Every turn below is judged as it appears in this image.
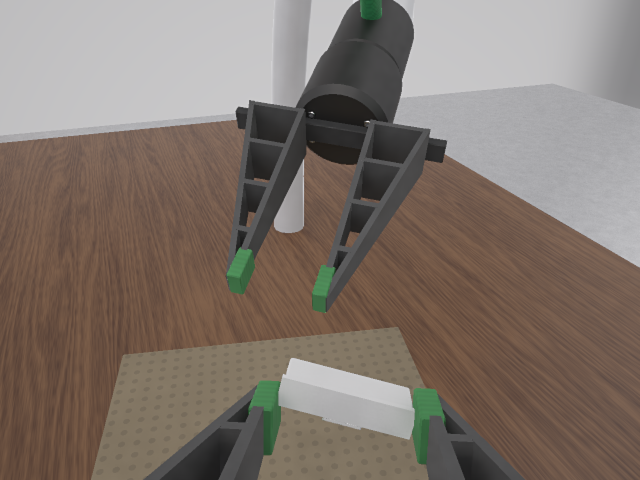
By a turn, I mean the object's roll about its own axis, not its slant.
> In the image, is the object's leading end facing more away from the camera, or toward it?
away

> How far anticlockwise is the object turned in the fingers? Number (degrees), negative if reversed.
-13

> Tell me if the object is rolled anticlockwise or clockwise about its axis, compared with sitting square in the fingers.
clockwise
